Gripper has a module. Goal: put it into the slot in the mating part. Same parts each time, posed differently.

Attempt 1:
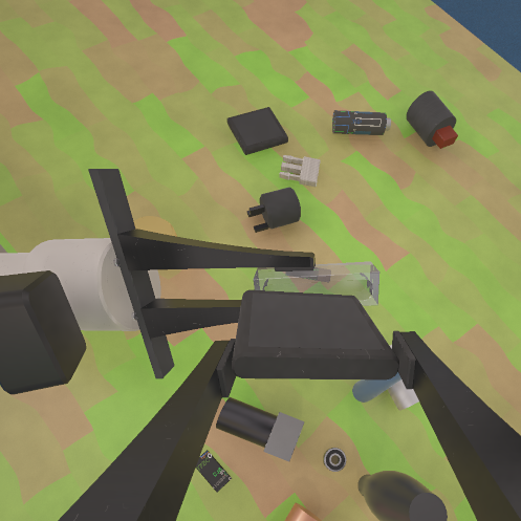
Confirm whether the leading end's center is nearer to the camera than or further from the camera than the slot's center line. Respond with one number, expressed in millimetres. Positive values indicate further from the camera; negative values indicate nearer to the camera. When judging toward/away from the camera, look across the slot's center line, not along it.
-1.1
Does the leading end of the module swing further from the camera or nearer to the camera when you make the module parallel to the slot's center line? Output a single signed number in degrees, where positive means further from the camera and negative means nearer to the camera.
+2
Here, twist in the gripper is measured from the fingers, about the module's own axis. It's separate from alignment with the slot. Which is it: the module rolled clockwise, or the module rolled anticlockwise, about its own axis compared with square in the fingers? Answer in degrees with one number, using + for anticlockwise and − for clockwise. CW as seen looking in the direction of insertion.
-9

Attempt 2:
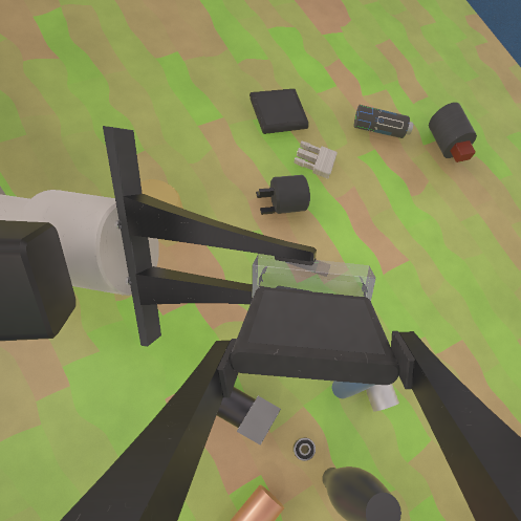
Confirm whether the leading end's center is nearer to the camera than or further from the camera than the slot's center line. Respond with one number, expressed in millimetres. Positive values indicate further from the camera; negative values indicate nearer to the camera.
0.0
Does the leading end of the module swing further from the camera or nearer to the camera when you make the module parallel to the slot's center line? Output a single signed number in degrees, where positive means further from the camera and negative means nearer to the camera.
0
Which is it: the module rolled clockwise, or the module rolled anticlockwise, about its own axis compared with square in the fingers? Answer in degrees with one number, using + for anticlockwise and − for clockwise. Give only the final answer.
-9
